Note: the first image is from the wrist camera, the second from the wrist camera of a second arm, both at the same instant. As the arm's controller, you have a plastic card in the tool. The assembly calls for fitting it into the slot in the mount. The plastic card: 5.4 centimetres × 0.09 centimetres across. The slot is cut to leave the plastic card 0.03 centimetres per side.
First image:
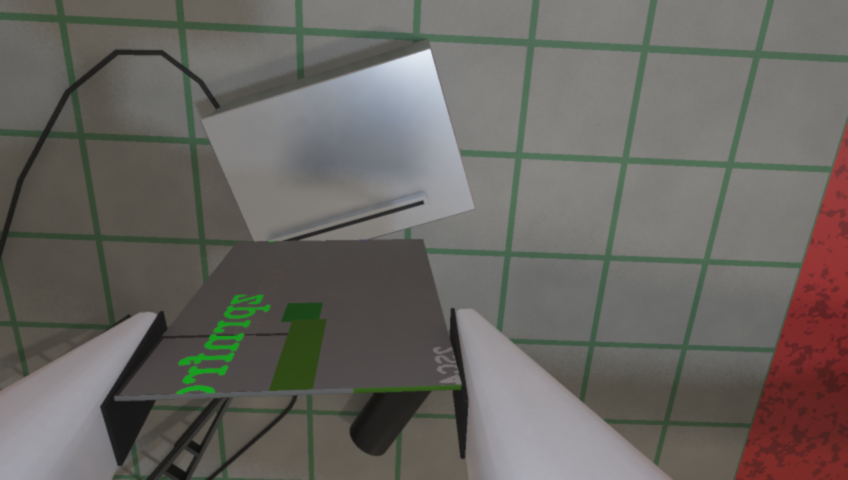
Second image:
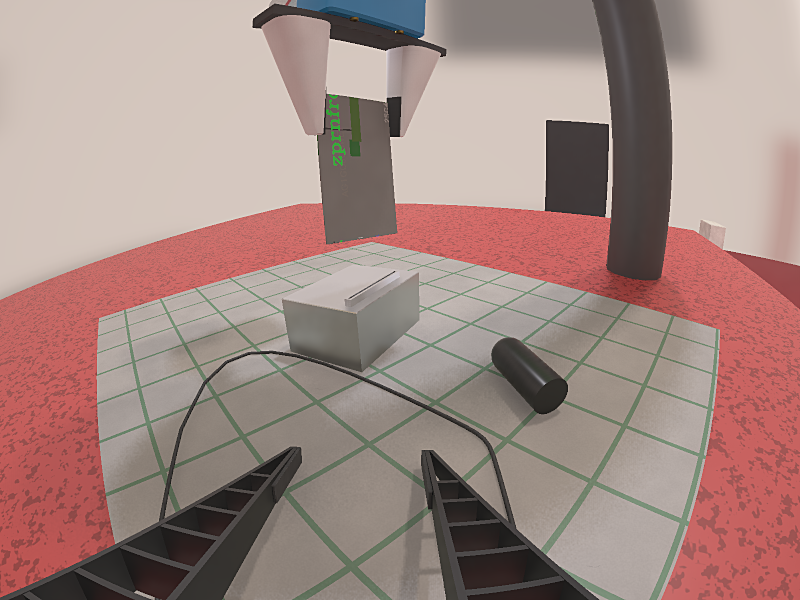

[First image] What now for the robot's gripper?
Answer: Tilt the plastic card's back end 7° away from the camera, pivoting on its tip. Twist it 17° counterclockwise, as seen from its back end. Move the plastic card 3.0 mm right and 4.4 mm away from the camera. Then slide it straight in.
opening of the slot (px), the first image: (346, 224)
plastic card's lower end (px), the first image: (331, 241)
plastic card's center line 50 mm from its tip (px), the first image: (314, 306)
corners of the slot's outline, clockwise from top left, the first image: (272, 243), (420, 200), (422, 204), (274, 247)
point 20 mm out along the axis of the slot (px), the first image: (339, 247)
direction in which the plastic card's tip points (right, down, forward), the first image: [-0.07, -0.28, 0.96]
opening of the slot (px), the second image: (374, 283)
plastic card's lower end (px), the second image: (364, 238)
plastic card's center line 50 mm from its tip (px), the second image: (357, 154)
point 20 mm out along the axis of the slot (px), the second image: (372, 251)
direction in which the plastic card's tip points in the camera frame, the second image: [0.07, 0.96, 0.25]
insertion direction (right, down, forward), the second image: [0.04, 0.93, 0.37]
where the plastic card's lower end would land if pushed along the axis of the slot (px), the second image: (367, 282)
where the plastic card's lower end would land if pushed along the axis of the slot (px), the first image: (341, 210)
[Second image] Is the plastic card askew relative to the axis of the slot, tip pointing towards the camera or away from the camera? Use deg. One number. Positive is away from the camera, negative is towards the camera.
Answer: -7
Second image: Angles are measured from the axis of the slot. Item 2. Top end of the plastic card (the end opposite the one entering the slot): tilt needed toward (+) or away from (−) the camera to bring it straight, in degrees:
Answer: 7°
